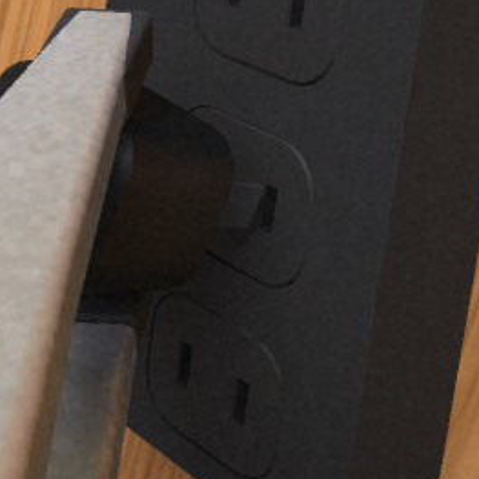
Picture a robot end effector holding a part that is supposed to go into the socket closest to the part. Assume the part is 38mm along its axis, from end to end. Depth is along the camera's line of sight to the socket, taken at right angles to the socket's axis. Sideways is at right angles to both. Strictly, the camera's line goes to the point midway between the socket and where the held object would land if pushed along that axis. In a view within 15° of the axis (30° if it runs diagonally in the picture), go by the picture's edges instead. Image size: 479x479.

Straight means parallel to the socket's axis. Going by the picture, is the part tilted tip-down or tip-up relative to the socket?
tip-down
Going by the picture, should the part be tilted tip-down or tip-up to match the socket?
tip-up
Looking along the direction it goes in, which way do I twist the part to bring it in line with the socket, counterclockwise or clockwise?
Twist it 4° counterclockwise.
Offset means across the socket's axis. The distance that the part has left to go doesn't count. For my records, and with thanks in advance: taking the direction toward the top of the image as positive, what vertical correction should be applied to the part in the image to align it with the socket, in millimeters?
-2 mm
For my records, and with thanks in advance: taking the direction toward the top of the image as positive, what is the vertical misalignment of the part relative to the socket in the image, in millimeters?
+2 mm
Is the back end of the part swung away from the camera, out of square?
No
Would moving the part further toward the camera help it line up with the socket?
No
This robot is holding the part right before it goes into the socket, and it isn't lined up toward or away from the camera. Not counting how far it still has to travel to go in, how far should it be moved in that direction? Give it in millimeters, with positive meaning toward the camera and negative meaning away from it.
-1 mm
